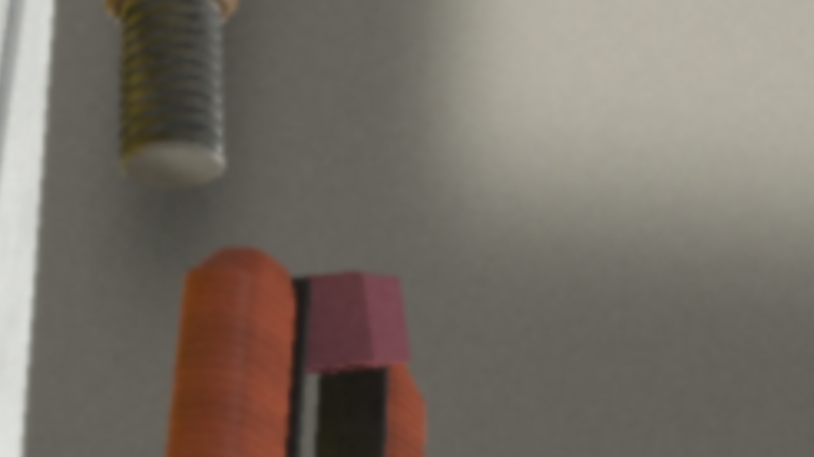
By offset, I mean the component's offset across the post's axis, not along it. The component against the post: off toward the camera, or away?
away
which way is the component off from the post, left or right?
right
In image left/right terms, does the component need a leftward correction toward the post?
Yes
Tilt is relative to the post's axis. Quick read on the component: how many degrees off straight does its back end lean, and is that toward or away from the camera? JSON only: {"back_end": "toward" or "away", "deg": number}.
{"back_end": "away", "deg": 13.5}
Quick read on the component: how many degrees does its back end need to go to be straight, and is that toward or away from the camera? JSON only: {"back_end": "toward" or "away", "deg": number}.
{"back_end": "toward", "deg": 13.5}
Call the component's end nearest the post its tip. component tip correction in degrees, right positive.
4.0
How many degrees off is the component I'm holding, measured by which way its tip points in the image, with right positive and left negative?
-4.0°
